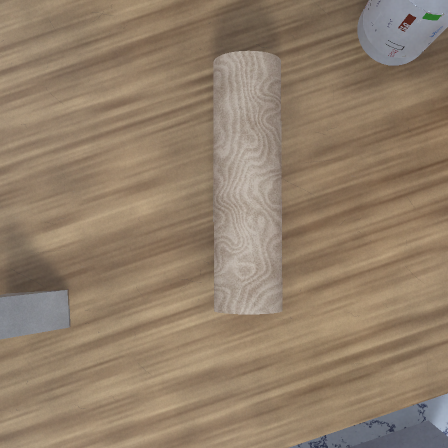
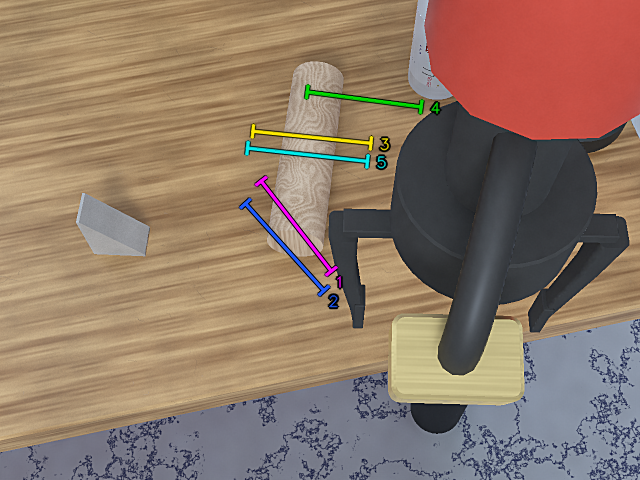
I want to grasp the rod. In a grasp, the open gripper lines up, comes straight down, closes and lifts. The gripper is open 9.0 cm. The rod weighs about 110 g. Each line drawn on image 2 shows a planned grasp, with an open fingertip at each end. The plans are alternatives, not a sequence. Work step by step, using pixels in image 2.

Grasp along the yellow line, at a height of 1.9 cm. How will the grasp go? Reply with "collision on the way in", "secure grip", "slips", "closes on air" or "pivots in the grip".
Open fingertips: [252, 131] and [370, 143]
Way in: clear.
The fingers overlap it by 2.1 cm from their tips.
Width at the pads: 3.9 cm
Once gripped, the pads press on it head-on.
Weight: about 110 g
Center of mass: [307, 156], 1.8 cm horizontally from the middle of where it's gripped
The pads can hold that.
Answer: secure grip

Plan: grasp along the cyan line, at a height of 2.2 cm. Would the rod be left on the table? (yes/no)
Open fingertips: [247, 148] and [367, 161]
Way in: clear.
The fingers overlap it by 1.8 cm from their tips.
Width at the pads: 3.9 cm
Once gripped, the pads press on it about 5° from head-on.
Weight: about 110 g
Center of mass: [307, 156], 0.1 cm horizontally from the middle of where it's gripped
The pads can hold that.
Answer: no
